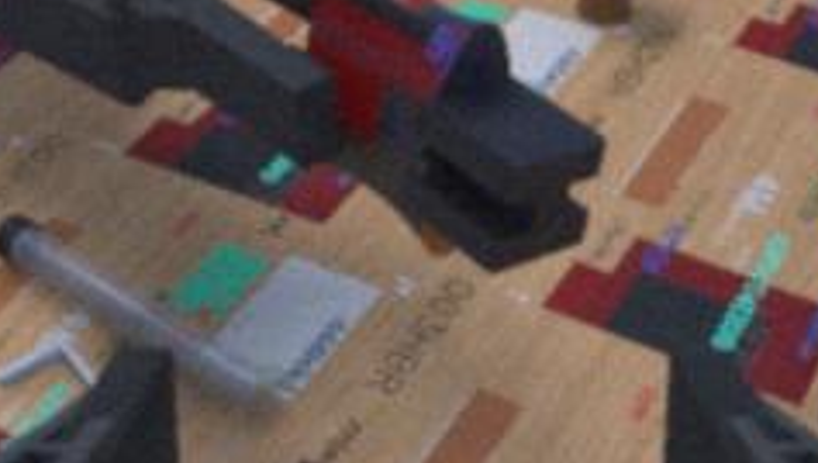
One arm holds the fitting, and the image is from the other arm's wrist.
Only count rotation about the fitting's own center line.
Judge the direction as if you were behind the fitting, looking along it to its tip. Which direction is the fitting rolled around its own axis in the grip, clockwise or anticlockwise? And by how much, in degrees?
12.6° anticlockwise
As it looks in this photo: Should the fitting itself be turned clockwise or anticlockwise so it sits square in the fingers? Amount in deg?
12.6° anticlockwise
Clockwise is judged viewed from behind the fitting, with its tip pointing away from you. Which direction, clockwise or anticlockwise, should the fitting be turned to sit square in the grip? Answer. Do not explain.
Clockwise
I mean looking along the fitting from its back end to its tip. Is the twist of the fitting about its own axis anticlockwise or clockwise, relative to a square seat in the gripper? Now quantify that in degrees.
12.6° anticlockwise
